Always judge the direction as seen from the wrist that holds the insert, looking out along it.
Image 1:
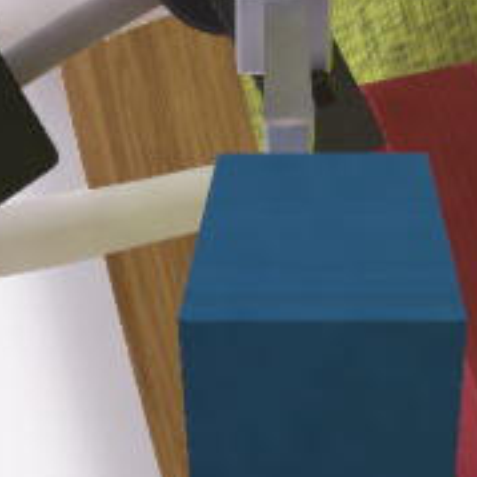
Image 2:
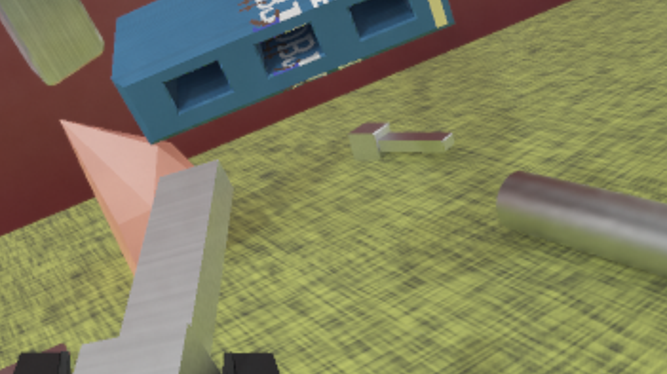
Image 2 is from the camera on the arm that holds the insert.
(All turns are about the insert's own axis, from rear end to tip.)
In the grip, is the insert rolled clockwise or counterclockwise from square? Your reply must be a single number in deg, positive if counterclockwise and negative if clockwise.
+27
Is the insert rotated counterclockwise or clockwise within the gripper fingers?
counterclockwise
